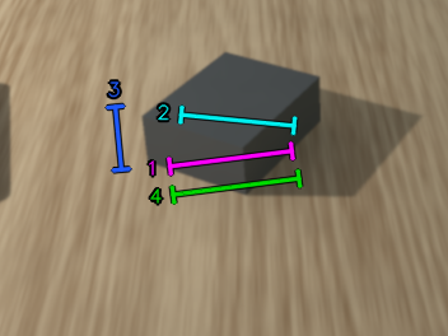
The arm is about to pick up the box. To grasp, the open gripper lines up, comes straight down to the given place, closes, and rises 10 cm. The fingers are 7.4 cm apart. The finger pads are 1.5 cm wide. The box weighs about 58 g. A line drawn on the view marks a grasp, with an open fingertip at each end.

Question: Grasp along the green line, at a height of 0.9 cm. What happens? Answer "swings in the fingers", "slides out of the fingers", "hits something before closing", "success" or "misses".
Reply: slides out of the fingers
